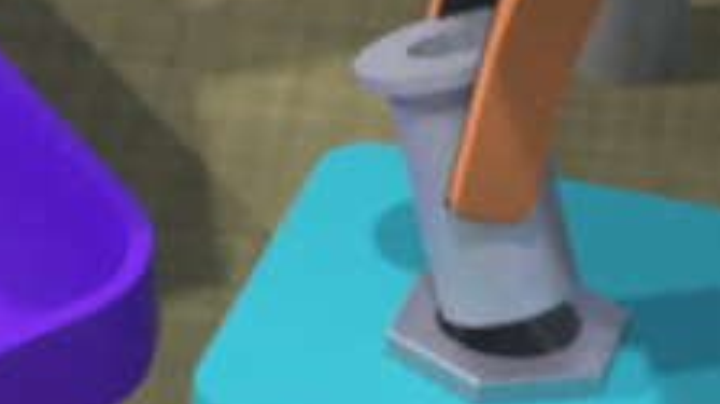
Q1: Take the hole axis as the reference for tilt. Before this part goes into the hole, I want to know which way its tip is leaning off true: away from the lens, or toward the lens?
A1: Toward the lens
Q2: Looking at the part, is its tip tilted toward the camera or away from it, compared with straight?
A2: toward
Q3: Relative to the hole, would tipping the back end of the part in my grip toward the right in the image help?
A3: Yes
